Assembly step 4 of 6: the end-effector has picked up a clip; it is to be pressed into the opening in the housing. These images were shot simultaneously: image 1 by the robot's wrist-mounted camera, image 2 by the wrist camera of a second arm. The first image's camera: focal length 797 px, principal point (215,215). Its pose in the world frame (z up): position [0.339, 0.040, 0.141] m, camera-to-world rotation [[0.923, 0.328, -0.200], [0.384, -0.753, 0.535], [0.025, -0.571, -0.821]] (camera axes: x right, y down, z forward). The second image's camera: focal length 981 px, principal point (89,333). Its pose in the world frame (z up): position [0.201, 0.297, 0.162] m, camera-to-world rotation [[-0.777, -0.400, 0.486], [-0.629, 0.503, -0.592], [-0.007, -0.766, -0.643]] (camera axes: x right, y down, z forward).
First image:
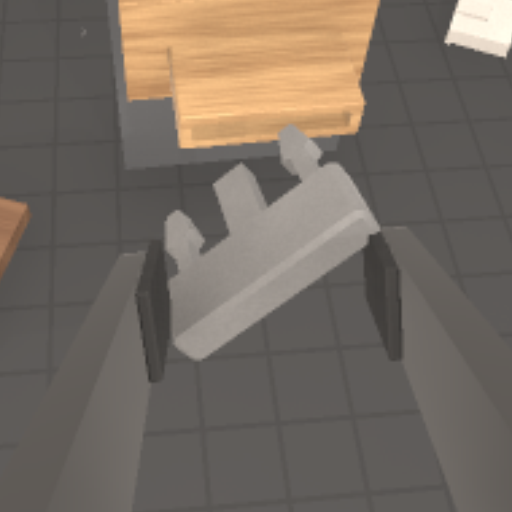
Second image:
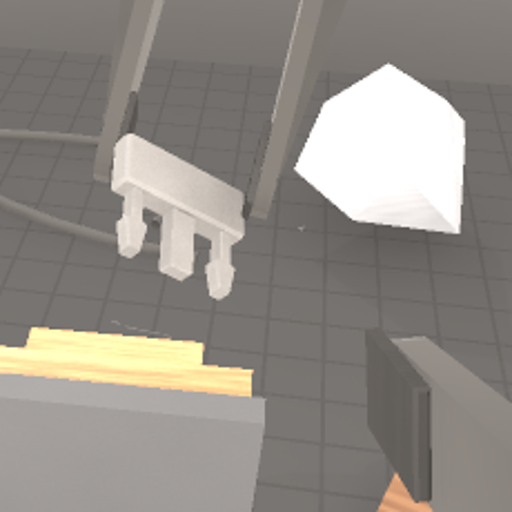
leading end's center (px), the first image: (233,178)
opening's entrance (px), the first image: (271,126)
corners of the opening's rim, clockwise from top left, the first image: (191,125), (352,111), (348,127), (191,141)
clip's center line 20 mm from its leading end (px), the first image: (256,240)
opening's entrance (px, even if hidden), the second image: (116,350)
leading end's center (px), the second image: (175,273)
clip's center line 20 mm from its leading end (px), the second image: (178,210)
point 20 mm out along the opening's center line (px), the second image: (126,300)
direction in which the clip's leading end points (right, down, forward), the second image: [-0.09, 0.85, -0.51]
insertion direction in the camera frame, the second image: [-0.15, 0.64, -0.76]
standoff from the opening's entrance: 20.5 mm
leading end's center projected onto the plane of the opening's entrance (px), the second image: (168,325)
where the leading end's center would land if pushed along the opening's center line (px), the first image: (219,102)

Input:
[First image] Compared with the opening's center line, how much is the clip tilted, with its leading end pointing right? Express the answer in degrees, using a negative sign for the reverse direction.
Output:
-7

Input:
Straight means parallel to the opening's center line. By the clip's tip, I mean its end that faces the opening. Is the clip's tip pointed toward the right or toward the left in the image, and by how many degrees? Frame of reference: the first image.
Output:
Toward the left, 7°

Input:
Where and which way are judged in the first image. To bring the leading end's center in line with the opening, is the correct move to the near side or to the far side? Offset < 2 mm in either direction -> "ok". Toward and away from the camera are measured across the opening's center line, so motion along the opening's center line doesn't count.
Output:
far side

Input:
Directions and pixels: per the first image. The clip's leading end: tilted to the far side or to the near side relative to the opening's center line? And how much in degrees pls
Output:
far side, 18°

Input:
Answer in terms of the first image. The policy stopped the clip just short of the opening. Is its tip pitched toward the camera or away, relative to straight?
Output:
Its tip is pitched away from the camera.

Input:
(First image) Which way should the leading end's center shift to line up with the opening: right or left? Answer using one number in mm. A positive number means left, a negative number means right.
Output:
-10.1

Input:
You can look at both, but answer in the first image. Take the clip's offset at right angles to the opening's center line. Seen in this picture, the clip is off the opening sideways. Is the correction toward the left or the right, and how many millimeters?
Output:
Toward the right, 10.1 mm

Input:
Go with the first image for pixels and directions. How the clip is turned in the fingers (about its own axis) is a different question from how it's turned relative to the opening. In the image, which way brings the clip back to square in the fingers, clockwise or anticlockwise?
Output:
clockwise

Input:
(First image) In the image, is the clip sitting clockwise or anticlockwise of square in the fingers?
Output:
anticlockwise

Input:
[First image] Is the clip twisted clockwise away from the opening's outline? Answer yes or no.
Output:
No

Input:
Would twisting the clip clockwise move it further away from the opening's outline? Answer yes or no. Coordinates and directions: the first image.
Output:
No

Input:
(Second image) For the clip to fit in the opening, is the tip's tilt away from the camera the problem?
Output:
Yes

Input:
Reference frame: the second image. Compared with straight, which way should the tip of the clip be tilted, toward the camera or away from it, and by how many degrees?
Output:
Toward the camera, 19°

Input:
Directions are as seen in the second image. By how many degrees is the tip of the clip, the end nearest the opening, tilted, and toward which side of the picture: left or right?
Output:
5° to the right

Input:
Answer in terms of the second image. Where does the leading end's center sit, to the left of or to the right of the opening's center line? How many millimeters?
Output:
right, 11.1 mm
